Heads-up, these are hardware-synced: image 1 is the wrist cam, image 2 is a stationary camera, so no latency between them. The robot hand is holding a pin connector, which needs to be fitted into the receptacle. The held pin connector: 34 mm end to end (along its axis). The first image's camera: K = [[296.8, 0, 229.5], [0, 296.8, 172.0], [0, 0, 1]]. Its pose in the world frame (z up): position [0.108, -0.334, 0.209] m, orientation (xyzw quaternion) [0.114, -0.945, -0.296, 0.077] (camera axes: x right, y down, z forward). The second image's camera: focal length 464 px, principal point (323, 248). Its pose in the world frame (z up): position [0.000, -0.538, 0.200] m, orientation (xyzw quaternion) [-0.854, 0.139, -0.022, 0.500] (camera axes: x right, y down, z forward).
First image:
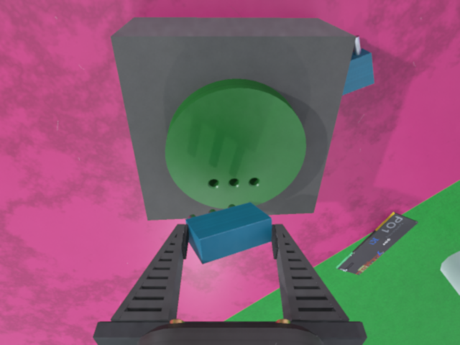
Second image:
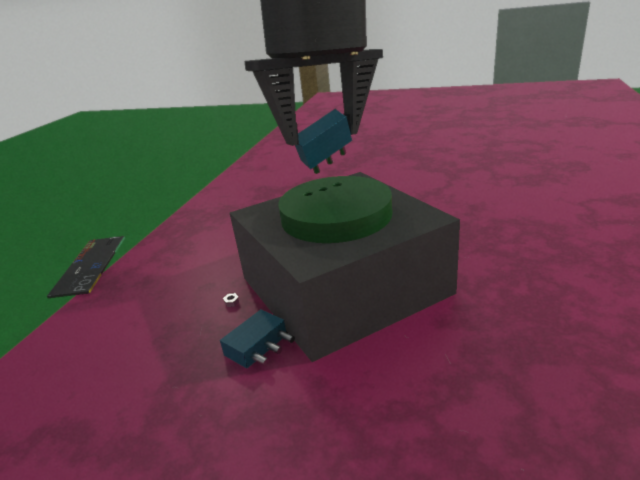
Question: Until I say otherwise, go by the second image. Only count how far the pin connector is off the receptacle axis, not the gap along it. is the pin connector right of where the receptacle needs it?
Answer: yes

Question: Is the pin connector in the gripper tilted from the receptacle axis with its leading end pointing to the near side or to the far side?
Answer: Far side

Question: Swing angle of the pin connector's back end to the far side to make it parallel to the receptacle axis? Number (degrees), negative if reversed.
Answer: +25

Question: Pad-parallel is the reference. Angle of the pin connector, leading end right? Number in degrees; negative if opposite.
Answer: +24

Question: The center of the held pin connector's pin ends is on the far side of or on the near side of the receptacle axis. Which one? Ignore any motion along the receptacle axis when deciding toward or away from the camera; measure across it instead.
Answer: Far side

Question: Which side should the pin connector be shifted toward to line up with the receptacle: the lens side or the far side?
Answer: the lens side
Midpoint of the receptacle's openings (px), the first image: (234, 183)
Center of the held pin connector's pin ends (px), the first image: (212, 212)
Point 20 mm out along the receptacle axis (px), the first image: (237, 205)
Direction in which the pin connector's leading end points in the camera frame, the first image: [-0.41, -0.26, 0.88]
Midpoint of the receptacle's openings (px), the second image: (322, 189)
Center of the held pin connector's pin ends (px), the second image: (330, 162)
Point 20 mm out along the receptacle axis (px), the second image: (319, 162)
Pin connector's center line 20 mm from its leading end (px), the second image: (323, 142)
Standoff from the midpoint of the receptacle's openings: 14.0 mm
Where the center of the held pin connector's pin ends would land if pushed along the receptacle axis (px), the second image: (332, 180)
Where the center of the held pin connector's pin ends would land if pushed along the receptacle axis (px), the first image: (211, 196)

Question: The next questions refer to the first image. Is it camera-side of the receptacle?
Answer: No.

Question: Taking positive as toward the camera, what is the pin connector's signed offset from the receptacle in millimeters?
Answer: -8.9 mm
